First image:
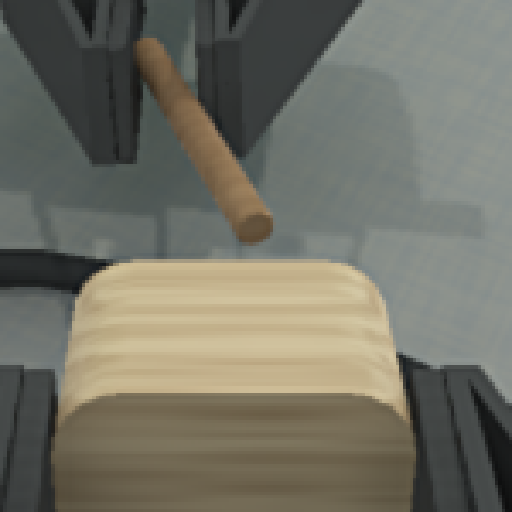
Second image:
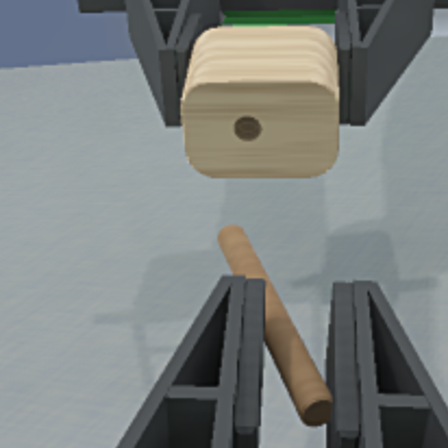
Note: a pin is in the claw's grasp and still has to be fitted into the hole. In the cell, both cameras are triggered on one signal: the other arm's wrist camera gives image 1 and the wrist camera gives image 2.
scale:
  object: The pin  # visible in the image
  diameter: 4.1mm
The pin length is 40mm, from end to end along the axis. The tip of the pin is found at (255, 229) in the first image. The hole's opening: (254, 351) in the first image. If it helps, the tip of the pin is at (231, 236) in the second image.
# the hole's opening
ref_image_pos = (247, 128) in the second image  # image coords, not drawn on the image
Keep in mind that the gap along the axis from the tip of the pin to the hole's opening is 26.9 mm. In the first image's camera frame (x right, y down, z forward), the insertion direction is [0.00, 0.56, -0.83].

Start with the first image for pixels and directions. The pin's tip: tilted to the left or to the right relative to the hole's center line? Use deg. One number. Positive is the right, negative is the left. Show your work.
Tip at (255, 229)
30 mm back along its center line: (170, 90)
If it were straight, that would be at (248, 118)
The difference has a component of 75.0 px to the left
At about 8.57 px/mm, that's 75.0 / 8.57 = 8.8 mm
Its back end leans asin(8.8 / 30) = 17° that way, so its tip points to the right
Answer: 17
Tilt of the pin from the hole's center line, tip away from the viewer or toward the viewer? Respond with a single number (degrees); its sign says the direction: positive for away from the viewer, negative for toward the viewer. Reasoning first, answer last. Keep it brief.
Tip at (255, 229)
30 mm back along its center line: (170, 90)
If it were straight, that would be at (248, 118)
The difference has a component of 38.3 px toward the viewer
At about 8.27 px/mm, that's 38.3 / 8.27 = 4.6 mm
Its back end leans asin(4.6 / 30) = 9° that way, so its tip points away from the viewer
Answer: 9
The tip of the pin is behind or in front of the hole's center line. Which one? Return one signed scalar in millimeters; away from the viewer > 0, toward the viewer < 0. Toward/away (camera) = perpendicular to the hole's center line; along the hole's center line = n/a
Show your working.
The first image: tip at (255, 229), hole at (254, 351)
The second image: tip at (231, 236), hole at (247, 128)
Let g be the gap along the axis, d the offset away from the first image's camera, and s the offset to the right in the first image
s ≈ 0.8 mm
In the first image it looks 12.2 mm out along the axis: 0.51 g - 0.86 d + 0.01 s = 12.2
In the second image it looks 15.0 mm out along the axis: 0.5 g + 0.86 d + 0.06 s = 15.0
Solving: g = 26.9 mm, d = 1.8 mm
Answer: 1.8
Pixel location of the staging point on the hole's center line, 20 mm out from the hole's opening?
(248, 244)
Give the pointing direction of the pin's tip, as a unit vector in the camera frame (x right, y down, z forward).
[0.30, 0.64, -0.71]
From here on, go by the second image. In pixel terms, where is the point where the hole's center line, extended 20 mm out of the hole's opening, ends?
(240, 199)
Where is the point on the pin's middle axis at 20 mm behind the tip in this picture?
(268, 311)
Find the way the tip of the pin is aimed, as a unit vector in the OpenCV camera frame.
[-0.27, -0.54, 0.80]
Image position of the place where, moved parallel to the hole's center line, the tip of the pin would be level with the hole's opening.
(242, 137)
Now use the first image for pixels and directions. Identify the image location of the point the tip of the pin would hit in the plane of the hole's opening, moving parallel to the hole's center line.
(265, 368)
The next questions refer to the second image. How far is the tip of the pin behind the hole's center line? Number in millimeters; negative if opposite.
1.8
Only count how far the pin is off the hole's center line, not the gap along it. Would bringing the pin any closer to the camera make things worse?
No
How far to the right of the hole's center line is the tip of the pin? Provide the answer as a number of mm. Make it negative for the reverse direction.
-0.7
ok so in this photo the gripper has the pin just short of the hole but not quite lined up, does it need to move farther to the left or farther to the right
farther to the right
